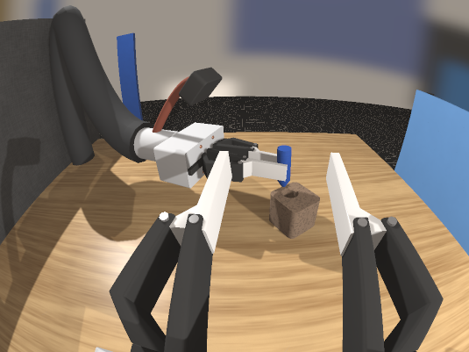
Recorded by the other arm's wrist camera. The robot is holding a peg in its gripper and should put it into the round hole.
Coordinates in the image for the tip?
(283, 186)

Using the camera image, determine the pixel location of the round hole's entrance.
(289, 192)

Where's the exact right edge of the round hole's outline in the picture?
(296, 193)

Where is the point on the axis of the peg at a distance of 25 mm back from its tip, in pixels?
(283, 170)

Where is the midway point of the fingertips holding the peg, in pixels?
(288, 168)

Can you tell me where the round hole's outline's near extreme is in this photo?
(289, 197)

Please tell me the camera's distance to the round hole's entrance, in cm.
31.5 cm

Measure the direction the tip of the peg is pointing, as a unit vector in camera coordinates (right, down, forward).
[0.00, 0.87, 0.50]

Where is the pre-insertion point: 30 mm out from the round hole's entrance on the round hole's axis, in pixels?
(292, 174)

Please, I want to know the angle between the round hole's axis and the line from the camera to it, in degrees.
54°

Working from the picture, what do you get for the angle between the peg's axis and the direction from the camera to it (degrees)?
56°

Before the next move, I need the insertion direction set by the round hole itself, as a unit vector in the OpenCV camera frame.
[-0.05, 0.86, 0.51]

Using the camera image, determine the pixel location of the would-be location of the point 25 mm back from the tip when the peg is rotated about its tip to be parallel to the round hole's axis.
(284, 170)

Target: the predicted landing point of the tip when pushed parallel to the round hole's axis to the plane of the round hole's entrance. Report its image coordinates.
(282, 192)

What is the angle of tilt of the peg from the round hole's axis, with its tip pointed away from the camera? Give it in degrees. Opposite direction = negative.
0

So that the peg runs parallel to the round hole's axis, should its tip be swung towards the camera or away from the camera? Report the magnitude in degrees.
0°

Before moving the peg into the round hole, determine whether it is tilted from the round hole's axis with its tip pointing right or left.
Right

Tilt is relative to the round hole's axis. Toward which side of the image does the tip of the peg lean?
Right

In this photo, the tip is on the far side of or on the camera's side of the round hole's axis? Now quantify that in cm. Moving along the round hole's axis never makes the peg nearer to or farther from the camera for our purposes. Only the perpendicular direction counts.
Hard to tell from this view: probably between 1.00 cm to the camera's side and 0.10 cm to the far side. A closer look or another angle would help.
